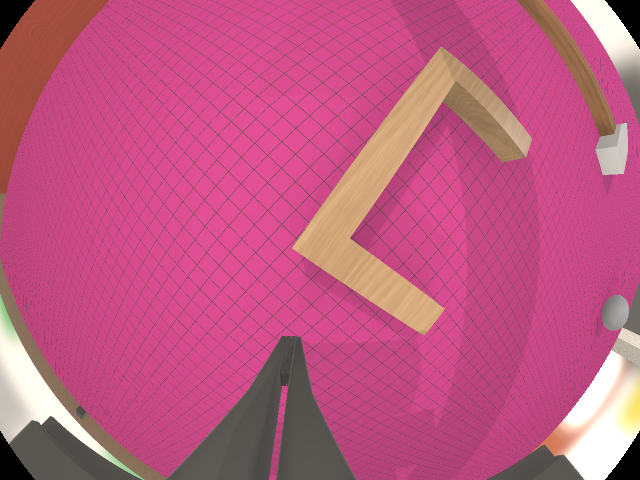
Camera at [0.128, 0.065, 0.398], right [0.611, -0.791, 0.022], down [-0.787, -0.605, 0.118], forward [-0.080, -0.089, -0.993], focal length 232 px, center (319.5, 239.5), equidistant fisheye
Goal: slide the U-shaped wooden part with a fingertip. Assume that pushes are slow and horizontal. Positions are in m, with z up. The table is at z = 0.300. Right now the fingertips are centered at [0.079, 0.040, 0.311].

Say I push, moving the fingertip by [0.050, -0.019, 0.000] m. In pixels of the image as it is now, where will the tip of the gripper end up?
[401, 279]

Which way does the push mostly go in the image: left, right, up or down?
right

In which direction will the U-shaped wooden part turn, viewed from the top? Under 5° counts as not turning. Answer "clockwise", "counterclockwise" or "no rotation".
counterclockwise
